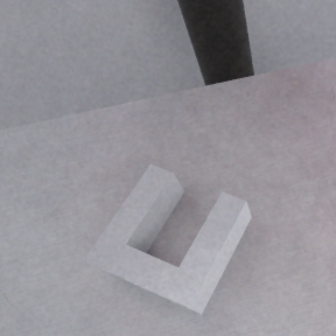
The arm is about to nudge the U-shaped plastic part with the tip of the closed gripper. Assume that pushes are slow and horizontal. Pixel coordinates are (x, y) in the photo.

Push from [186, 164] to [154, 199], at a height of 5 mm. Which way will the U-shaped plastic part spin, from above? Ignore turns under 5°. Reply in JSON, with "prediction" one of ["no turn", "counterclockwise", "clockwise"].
{"prediction": "counterclockwise"}
